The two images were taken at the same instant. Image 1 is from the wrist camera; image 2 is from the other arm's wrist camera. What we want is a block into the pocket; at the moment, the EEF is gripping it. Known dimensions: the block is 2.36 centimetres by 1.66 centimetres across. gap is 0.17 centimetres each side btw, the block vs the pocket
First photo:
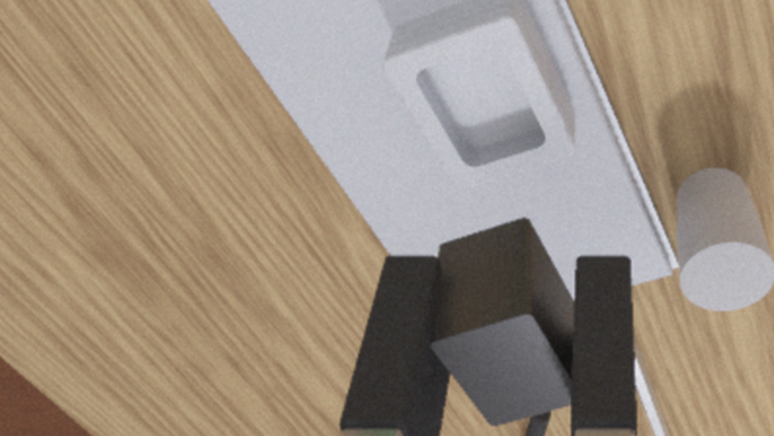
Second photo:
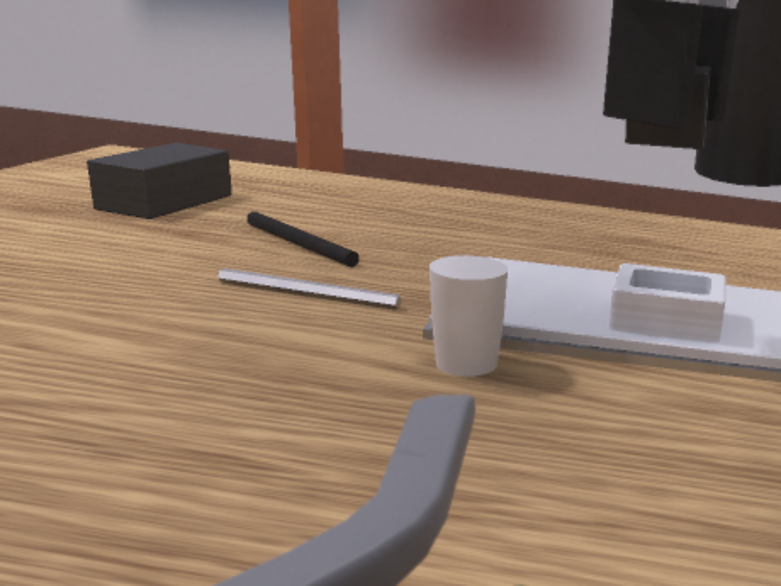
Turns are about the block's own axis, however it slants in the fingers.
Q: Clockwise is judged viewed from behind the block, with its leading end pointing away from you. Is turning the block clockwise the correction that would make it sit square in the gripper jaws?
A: yes
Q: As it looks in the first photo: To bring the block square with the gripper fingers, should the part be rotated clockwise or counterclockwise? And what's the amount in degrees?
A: 19° clockwise
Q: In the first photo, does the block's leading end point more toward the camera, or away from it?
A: away
